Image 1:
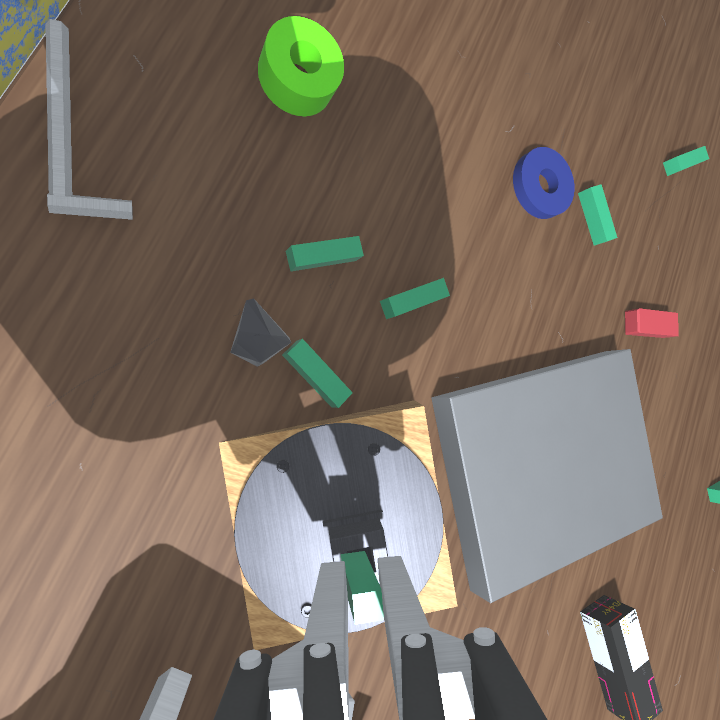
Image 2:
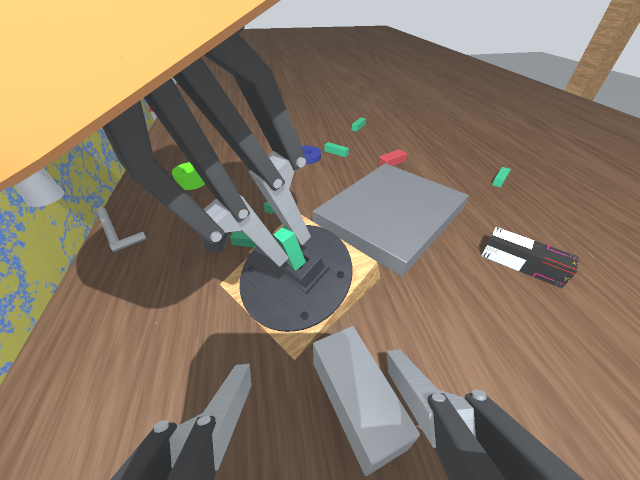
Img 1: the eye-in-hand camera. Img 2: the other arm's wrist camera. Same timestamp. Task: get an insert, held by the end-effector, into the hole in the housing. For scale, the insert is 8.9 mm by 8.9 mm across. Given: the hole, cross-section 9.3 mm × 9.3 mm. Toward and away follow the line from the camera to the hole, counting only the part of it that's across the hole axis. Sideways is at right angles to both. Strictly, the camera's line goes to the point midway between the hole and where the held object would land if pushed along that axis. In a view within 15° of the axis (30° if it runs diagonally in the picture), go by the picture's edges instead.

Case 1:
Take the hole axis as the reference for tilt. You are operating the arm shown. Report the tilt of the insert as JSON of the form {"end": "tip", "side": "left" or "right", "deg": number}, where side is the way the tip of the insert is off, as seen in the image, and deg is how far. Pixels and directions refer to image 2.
{"end": "tip", "side": "left", "deg": 4}
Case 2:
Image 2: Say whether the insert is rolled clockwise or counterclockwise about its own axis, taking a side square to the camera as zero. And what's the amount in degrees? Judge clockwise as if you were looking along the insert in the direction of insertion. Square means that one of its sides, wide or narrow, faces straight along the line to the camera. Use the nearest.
counterclockwise, 19°
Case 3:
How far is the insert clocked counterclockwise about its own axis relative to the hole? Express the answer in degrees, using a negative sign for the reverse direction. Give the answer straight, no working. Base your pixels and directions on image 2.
-5
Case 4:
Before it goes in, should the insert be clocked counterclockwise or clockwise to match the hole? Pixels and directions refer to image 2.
counterclockwise
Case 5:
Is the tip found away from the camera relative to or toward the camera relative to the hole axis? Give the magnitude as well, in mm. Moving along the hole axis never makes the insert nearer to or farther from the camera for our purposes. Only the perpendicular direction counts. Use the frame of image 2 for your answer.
toward, 1 mm
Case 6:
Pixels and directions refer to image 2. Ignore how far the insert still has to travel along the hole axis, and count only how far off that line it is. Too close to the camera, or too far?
Too close.
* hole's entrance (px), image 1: (361, 561)
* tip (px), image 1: (353, 564)
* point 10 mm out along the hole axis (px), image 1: (364, 573)
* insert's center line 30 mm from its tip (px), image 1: (367, 605)
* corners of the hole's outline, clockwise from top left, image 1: (346, 551), (371, 546), (376, 571), (350, 577)
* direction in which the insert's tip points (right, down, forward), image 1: [-0.15, 0.01, 0.99]
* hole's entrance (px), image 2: (300, 260)
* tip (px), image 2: (296, 262)
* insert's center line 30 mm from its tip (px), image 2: (284, 235)
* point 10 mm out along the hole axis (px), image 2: (295, 252)
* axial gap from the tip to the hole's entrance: 1 mm
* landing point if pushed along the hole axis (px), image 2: (297, 263)
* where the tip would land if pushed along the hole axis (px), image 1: (353, 563)
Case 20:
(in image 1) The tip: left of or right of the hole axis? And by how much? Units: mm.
left, 3 mm
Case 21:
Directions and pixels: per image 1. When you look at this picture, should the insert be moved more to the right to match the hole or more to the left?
right
